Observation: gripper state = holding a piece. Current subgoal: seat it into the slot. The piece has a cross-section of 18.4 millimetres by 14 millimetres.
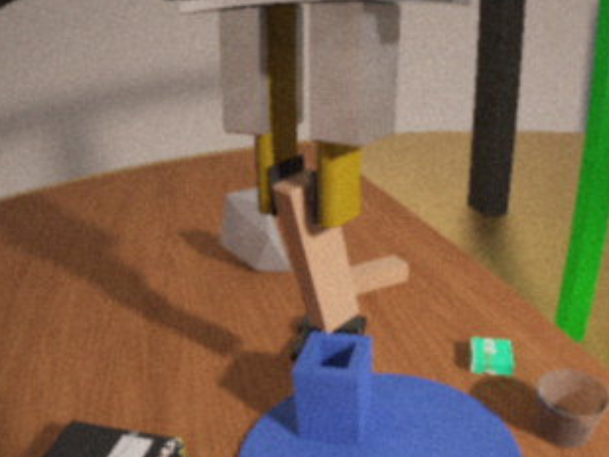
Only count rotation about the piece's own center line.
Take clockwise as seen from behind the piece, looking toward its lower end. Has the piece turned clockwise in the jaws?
yes
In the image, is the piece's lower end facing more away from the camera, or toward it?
away
